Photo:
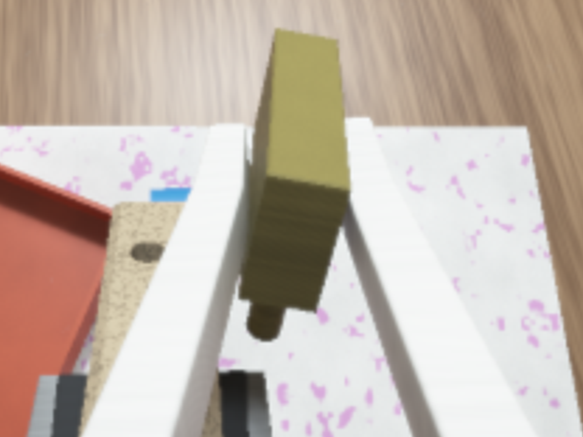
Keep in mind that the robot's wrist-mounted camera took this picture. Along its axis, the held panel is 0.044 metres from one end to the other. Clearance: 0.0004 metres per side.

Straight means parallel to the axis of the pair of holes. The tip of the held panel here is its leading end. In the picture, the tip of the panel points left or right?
left

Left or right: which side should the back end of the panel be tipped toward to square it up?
Left

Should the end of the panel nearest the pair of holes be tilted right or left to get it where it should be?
right

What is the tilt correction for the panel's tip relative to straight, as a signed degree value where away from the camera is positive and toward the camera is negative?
-9°

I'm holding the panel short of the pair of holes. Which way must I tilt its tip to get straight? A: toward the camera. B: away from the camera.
A

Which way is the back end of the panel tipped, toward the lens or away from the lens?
Toward the lens

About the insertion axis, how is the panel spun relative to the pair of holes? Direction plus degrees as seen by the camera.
CW 7°

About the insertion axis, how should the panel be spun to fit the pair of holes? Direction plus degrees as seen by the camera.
CCW 7°

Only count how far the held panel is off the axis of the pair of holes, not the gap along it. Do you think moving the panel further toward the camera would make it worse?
No

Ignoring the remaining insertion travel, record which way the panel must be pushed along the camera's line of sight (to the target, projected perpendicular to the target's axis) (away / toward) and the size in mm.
Toward, 6.7 mm

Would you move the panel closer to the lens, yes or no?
Yes

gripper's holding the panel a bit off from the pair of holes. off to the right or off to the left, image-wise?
to the right

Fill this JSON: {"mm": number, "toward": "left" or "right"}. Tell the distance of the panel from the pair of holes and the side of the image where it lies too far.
{"mm": 25.1, "toward": "right"}

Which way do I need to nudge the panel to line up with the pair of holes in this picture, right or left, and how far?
Left, 25.1 mm

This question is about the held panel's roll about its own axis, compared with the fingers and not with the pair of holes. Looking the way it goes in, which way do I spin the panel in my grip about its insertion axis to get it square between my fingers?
Counterclockwise

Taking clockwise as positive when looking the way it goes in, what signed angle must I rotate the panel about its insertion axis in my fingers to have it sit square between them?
-2°
